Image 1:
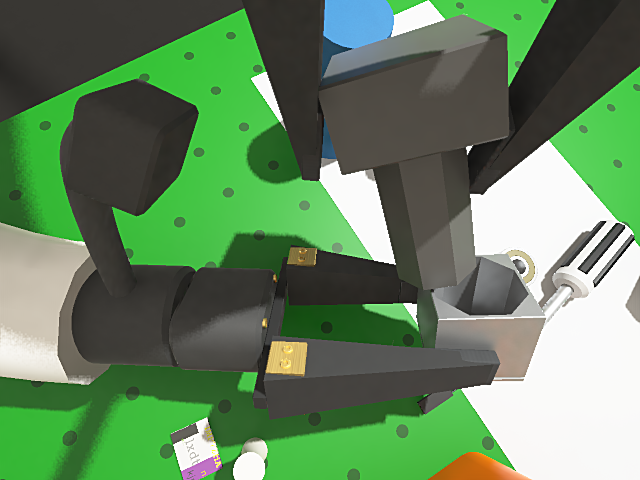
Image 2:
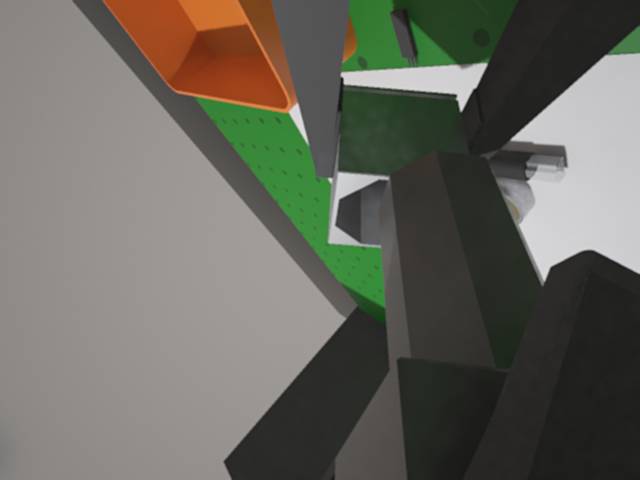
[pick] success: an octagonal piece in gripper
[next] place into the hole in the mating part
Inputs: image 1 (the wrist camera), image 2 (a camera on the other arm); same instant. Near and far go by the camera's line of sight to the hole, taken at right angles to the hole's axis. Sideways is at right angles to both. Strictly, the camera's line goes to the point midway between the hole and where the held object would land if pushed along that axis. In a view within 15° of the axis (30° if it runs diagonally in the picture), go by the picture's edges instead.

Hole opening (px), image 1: (476, 283)
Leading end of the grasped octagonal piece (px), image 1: (434, 263)
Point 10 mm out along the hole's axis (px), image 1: (479, 267)
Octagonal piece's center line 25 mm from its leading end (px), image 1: (428, 225)
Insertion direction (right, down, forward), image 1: [0.09, 0.82, 0.56]
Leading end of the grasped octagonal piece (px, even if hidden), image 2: (438, 199)
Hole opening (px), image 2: (391, 217)
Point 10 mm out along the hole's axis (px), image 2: (392, 239)
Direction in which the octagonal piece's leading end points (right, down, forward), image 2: [0.06, -0.73, 0.69]
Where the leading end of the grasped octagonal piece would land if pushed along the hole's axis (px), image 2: (436, 190)
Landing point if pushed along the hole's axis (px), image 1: (433, 269)
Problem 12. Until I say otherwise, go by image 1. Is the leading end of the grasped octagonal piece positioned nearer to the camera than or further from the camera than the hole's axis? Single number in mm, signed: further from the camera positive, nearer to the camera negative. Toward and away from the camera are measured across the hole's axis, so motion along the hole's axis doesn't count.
5
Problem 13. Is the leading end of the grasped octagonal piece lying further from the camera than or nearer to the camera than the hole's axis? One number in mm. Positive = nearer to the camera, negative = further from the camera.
-5
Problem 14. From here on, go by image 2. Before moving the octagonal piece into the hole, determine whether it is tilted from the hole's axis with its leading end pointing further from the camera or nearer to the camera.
Further
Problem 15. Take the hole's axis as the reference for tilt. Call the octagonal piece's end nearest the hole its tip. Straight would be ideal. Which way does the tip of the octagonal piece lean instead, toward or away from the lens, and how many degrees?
Away from the lens, 11°
